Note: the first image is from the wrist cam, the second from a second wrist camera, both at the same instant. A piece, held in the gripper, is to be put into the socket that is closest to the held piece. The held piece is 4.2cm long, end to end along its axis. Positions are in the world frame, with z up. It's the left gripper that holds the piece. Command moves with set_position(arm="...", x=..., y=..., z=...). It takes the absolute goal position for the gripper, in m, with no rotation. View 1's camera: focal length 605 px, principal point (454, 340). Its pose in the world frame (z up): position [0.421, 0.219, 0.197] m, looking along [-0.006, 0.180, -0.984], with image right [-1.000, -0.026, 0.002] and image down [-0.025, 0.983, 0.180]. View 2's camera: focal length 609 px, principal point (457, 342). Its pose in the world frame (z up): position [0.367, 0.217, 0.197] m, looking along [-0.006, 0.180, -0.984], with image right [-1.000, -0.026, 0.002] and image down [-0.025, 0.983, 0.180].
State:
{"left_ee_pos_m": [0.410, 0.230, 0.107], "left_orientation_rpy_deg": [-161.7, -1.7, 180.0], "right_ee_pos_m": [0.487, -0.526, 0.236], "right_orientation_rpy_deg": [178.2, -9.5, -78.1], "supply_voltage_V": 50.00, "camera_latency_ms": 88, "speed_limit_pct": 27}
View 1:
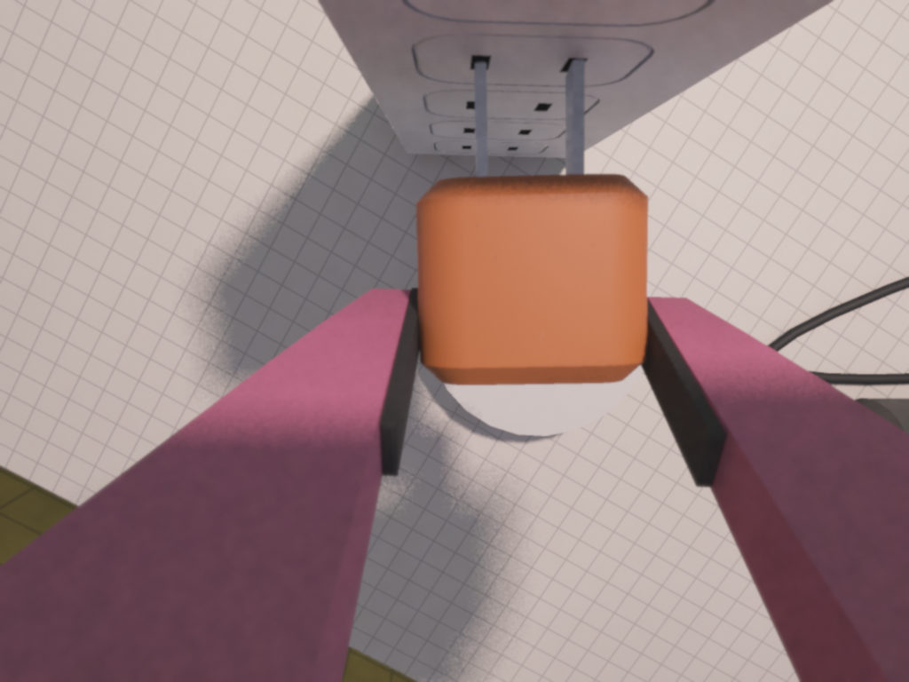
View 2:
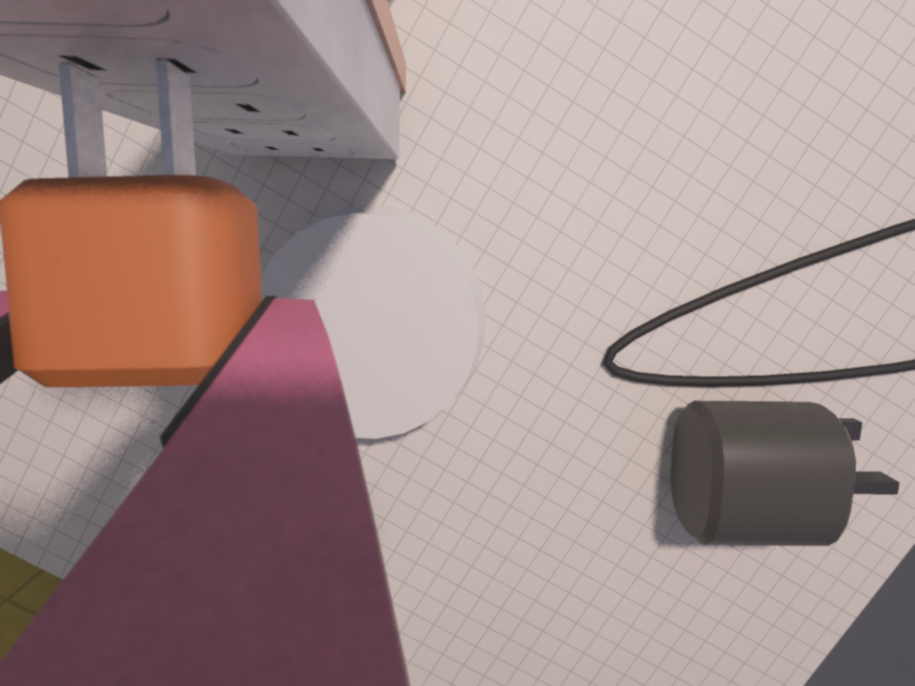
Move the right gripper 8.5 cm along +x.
set_position(arm="right", x=0.572, y=-0.526, z=0.236)
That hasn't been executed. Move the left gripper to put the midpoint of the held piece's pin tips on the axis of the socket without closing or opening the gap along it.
set_position(arm="left", x=0.410, y=0.230, z=0.106)
